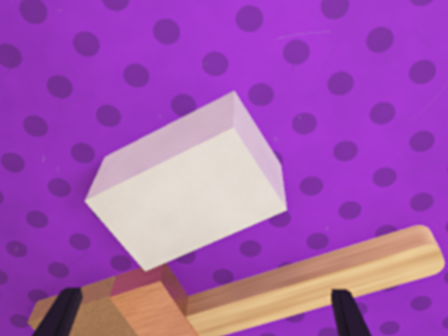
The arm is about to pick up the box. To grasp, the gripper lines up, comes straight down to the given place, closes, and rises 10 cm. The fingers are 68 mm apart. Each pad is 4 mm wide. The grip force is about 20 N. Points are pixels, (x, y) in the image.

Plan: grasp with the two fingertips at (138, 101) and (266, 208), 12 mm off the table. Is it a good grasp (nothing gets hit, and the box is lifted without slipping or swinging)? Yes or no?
Yes
